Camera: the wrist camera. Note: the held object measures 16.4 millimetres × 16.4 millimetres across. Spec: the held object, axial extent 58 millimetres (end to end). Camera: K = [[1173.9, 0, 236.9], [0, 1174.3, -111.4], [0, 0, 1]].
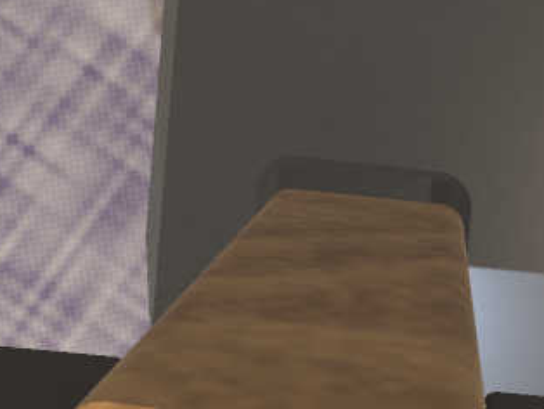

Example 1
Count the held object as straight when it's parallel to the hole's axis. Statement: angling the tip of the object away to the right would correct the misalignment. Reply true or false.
false
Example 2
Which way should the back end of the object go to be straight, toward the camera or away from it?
Away from the camera, by 10°.
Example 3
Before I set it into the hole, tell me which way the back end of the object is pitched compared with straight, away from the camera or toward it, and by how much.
Toward the camera by 10°
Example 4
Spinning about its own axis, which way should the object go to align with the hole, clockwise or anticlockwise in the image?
It should go clockwise.
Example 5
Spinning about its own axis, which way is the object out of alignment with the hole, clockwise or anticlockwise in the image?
It's out anticlockwise.
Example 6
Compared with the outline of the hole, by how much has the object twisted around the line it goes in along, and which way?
Anticlockwise, 2°.
